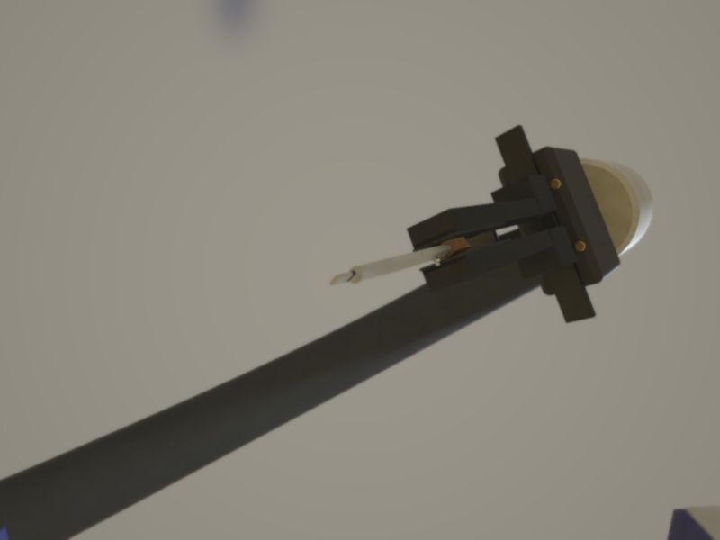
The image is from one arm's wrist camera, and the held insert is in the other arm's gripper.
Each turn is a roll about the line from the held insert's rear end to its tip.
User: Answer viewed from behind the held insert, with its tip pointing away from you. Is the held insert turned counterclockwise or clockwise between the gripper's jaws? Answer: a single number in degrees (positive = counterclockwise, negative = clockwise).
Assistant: -19
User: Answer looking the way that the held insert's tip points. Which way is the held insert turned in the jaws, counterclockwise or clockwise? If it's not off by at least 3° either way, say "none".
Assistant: clockwise
